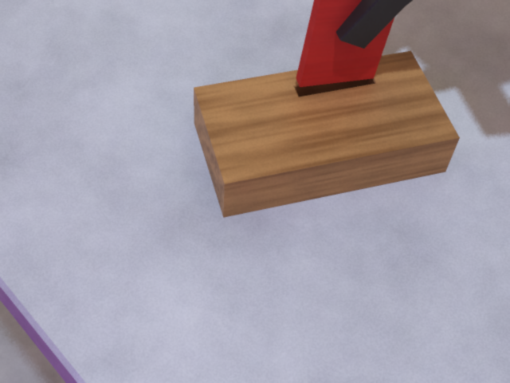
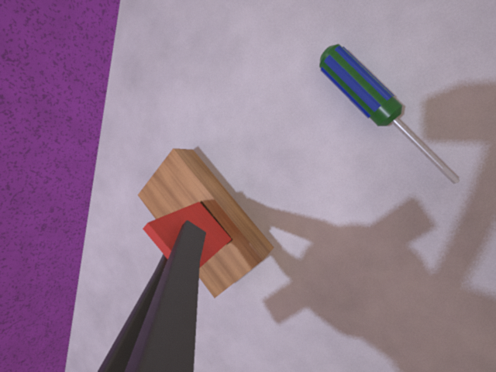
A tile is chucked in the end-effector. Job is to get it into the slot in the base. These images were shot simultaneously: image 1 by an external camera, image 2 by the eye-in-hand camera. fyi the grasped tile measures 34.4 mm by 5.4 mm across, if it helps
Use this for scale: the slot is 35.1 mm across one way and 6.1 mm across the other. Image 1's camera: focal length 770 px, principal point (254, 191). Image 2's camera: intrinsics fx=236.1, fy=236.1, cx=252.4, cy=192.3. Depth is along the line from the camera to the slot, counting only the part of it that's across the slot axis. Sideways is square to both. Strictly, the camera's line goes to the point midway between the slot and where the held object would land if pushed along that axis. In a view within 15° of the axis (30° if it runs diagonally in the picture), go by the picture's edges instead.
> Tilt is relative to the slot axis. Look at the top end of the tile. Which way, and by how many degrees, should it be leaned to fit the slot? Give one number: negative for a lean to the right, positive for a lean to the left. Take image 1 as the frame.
+4°

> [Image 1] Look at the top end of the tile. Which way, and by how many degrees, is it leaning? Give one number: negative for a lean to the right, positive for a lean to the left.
-4°

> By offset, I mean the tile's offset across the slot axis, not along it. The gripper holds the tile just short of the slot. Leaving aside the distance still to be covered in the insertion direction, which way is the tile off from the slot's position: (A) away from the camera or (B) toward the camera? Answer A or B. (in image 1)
A

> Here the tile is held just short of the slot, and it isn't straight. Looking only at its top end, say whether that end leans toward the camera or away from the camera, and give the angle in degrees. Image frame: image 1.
Away from the camera, 2°

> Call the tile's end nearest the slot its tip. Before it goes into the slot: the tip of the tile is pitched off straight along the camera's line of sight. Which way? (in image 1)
Toward the lens

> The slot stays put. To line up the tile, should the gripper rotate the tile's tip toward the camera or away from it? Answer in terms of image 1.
Rotate the tip 2° away from the camera.
